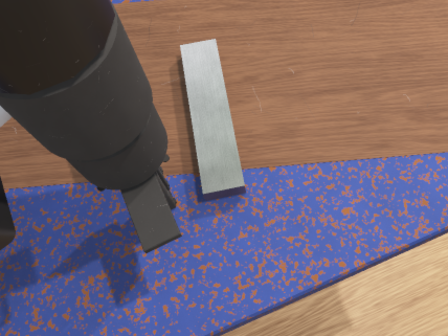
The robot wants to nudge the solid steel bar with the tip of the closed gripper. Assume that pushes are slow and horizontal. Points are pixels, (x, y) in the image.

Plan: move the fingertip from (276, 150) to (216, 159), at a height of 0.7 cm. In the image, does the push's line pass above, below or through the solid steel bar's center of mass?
Below it

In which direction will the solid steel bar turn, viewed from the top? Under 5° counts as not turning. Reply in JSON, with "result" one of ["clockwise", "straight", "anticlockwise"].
{"result": "clockwise"}
